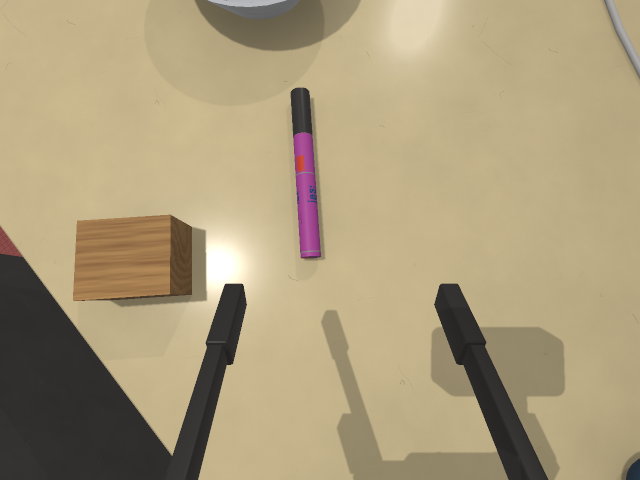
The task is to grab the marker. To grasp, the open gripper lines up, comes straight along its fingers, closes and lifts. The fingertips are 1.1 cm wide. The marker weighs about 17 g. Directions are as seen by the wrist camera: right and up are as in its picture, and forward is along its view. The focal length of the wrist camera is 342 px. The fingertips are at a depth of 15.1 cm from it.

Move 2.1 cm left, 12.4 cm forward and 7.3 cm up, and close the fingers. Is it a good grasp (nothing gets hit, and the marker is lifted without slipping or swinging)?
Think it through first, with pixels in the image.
Open fingertips: (253, 178) and (358, 178)
Their height above the table: 1.1 cm
Way in: clear.
The fingers overlap it by 1.3 cm from their tips.
Width at the pads: 1.5 cm
Once gripped, the pads press on it about 5° from head-on.
Weight: about 17 g
Center of mass: (305, 171)
The pads can hold that.
Answer: Yes

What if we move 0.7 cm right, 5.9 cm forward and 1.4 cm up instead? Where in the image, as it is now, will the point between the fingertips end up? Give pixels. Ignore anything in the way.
(346, 256)

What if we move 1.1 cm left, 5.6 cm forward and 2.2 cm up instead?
(317, 242)

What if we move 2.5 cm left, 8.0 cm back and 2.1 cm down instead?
(241, 459)

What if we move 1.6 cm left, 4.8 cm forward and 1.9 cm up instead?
(308, 247)
